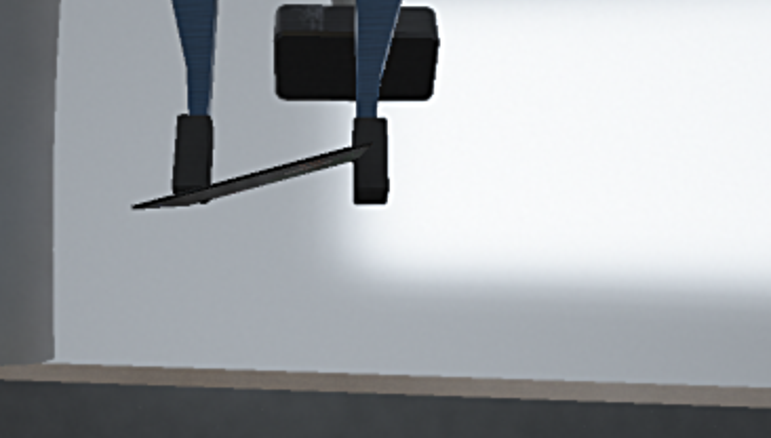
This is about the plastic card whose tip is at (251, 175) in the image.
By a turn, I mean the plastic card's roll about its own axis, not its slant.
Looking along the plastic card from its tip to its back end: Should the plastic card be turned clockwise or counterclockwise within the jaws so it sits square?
clockwise
